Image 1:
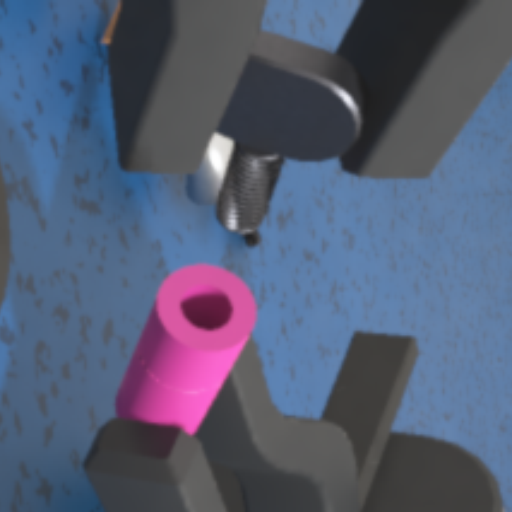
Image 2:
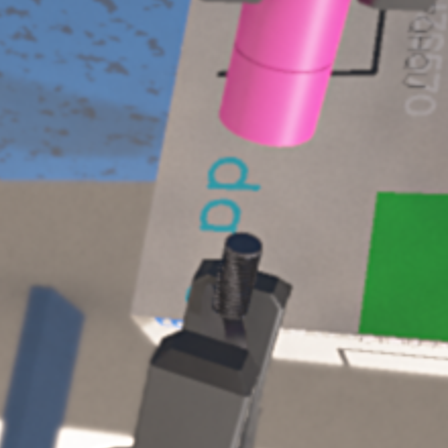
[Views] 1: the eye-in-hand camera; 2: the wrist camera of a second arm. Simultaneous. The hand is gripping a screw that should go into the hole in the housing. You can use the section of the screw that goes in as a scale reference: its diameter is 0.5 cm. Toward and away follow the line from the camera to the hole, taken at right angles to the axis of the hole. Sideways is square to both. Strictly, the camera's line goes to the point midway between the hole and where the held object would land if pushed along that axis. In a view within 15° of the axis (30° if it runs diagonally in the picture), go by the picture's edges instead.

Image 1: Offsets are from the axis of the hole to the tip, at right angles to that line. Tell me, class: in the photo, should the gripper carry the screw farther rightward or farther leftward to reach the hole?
It should carry it farther rightward.
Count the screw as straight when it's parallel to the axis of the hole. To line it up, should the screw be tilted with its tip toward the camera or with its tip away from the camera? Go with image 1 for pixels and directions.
Tilt it 3° with its tip toward the camera.
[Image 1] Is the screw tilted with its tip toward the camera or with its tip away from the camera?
It's tilted 3° with its tip away from the camera.
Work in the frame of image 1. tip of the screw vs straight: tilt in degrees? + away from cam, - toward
+3°
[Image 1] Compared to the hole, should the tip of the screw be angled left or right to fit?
Left.
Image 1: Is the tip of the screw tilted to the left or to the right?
The tip is tilted to the right.
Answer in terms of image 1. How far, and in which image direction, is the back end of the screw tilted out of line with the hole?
5° to the left
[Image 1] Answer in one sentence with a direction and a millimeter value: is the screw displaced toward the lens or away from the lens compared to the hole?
It is displaced 1.5 mm toward the lens.
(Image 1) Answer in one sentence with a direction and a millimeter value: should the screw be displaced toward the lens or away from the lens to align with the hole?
It should be displaced 1.5 mm away from the lens.
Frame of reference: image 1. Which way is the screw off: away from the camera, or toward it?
toward
